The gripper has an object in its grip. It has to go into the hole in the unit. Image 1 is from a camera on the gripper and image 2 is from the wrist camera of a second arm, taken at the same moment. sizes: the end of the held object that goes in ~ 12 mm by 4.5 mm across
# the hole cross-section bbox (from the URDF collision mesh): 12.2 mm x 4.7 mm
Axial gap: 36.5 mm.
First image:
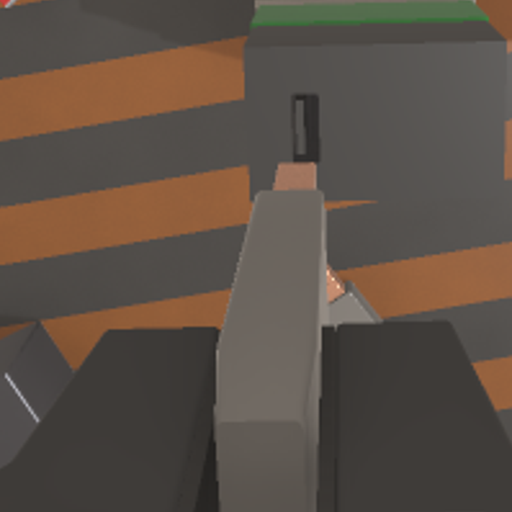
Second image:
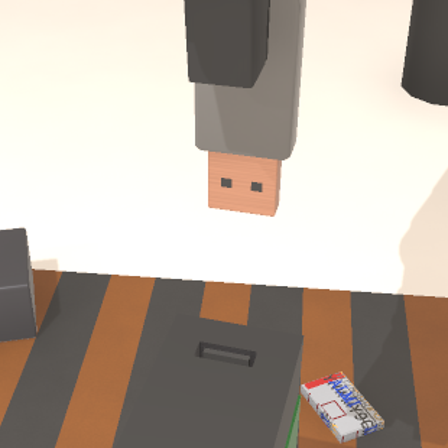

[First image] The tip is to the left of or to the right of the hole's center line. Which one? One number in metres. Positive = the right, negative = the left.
0.0003

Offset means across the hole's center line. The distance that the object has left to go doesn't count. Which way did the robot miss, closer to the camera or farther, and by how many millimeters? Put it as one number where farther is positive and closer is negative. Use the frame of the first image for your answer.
-2.9 mm

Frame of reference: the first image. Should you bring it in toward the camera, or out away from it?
Out away from it

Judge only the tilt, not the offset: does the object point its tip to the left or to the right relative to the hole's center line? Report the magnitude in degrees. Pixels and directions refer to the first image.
0 deg

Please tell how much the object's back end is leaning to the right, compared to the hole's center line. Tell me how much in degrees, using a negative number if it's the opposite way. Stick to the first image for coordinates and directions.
0
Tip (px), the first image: (298, 209)
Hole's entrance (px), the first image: (305, 128)
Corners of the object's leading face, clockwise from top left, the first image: (278, 162), (315, 161), (318, 254), (282, 255)
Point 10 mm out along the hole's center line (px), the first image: (303, 150)
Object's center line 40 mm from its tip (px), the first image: (268, 463)
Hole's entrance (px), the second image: (225, 354)
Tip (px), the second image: (243, 206)
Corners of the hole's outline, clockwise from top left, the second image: (199, 341), (257, 351), (252, 367), (193, 356)
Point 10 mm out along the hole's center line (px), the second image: (226, 316)
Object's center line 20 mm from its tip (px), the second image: (247, 102)
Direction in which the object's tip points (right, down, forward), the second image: [0.02, 0.81, 0.58]
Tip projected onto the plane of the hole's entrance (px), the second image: (238, 358)
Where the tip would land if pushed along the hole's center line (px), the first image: (308, 112)
